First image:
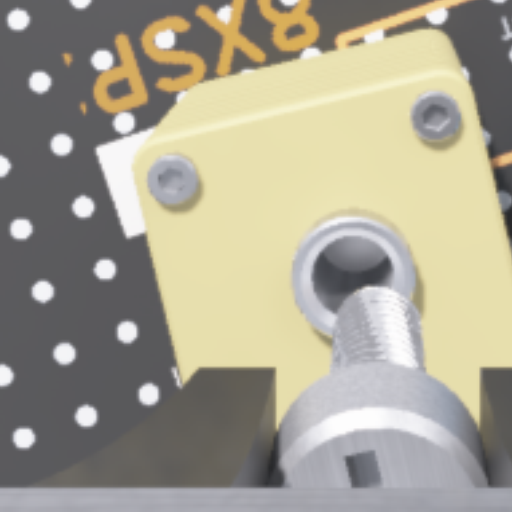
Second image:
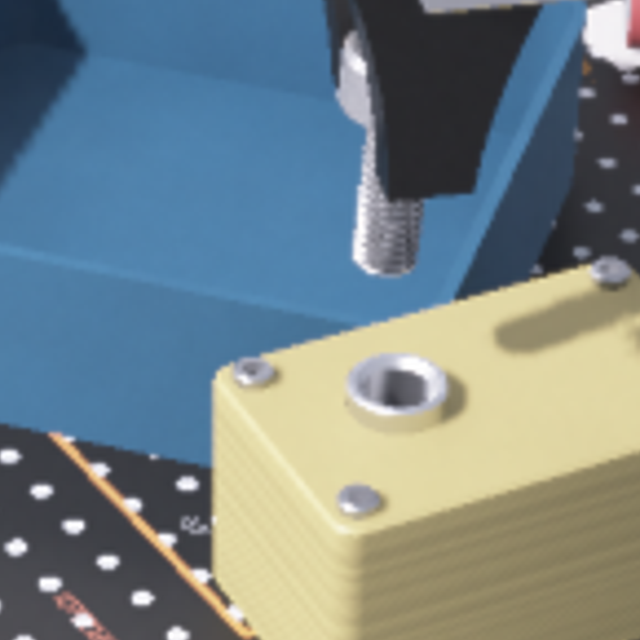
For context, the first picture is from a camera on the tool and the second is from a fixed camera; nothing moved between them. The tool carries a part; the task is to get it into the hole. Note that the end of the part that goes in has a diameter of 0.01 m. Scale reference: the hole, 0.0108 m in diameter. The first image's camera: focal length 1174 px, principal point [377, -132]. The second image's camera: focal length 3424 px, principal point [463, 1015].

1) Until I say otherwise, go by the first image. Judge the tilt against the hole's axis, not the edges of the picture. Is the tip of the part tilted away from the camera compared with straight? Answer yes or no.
no
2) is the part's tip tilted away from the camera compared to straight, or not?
no
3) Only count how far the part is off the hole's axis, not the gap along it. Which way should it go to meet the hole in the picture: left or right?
Left
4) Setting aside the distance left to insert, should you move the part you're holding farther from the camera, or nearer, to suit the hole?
Farther
